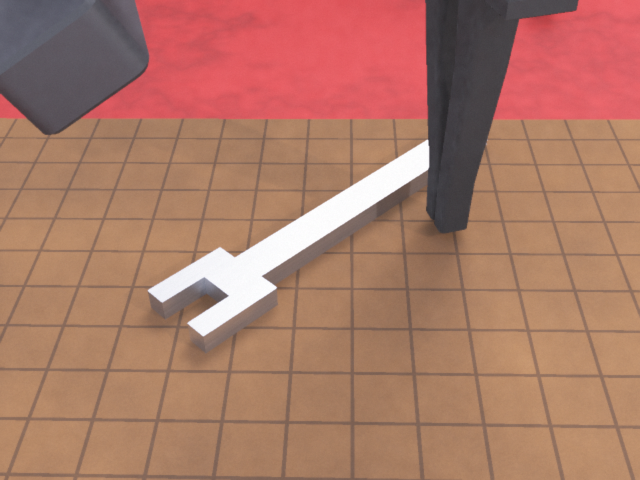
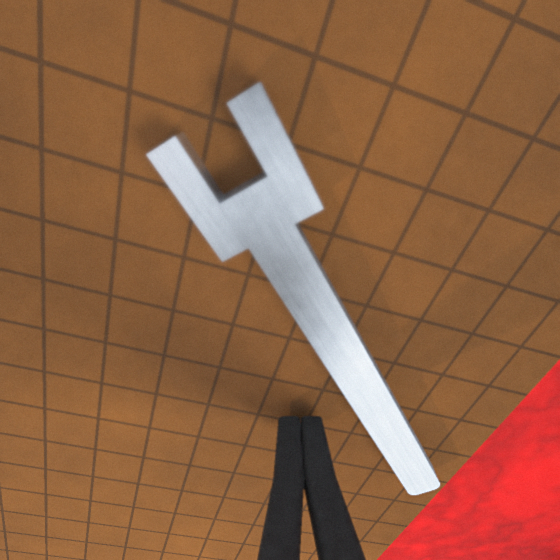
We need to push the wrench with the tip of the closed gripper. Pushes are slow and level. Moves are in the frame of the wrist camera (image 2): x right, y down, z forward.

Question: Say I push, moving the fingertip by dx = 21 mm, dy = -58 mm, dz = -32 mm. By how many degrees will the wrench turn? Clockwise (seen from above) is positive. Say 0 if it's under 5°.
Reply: -18
